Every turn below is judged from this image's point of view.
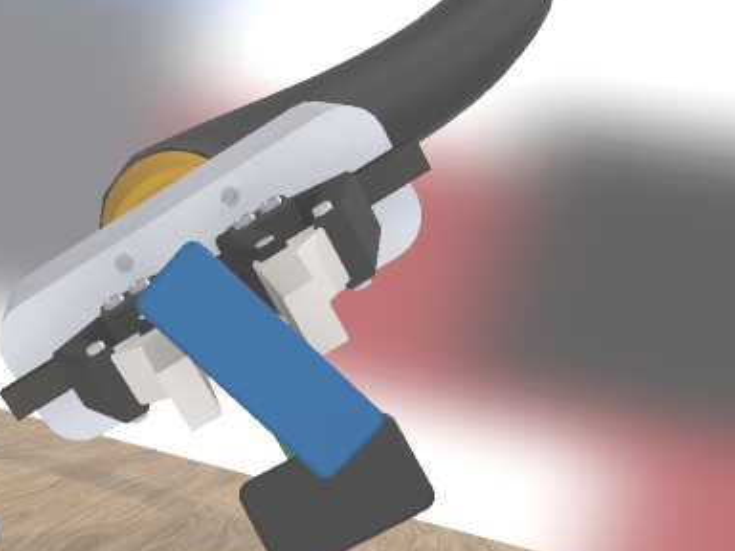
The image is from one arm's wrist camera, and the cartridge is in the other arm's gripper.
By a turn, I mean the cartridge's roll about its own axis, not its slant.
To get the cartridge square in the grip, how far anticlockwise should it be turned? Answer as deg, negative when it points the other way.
-16.6
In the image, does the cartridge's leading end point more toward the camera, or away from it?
toward
